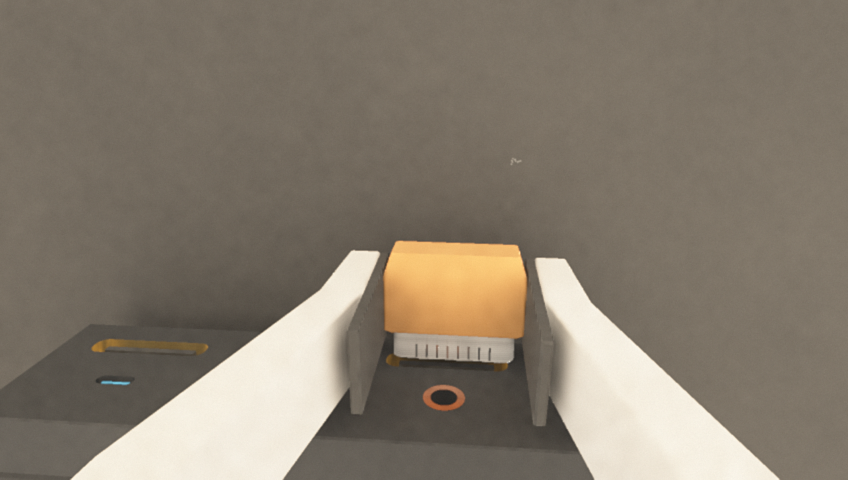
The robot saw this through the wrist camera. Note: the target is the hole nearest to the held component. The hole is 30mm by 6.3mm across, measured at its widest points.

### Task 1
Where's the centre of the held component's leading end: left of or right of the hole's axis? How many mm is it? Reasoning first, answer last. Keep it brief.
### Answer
Leading end at [453, 354], hole at [446, 361]
Gap along the axis ≈ 1.8 mm
Pushed straight in, it lands at [452, 360]
Its miss has a component of 6.3 px right
Scale that way ≈ 4.02 px/mm
Offset = 6.3 / 4.02 = 1.6 mm
So: 1.6 mm right

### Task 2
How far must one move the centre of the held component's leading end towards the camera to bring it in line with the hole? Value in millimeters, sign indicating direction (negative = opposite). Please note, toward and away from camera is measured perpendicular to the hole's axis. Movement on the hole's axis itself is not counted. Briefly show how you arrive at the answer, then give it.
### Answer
Leading end at [453, 354], hole at [446, 361]
Gap along the axis ≈ 1.8 mm
Pushed straight in, it lands at [452, 360]
Its miss has a component of 1.2 px away from the camera
Scale that way ≈ 2.17 px/mm
Offset = 1.2 / 2.17 = 0.6 mm
So: 0.6

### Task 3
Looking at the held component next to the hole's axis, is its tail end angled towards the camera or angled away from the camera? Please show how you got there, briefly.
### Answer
If it were straight, the held component would be seen about 59° from end-on
It's seen about 60° from end-on
Its tail end leans 60 - 59 = 1° away from the camera, so its leading end points towards the camera
So: Away

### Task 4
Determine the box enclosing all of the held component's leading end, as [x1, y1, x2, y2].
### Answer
[392, 345, 513, 363]

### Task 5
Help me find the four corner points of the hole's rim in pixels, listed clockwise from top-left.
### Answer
[388, 352], [506, 357], [507, 371], [385, 365]

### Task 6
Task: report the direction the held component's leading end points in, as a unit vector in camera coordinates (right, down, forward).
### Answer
[-0.01, 0.95, 0.31]

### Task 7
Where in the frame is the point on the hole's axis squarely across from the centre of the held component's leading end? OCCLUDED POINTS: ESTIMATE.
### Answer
[446, 355]

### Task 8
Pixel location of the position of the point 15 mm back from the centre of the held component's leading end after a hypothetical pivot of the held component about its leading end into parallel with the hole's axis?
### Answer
[454, 299]

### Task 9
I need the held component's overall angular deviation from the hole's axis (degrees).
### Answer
2
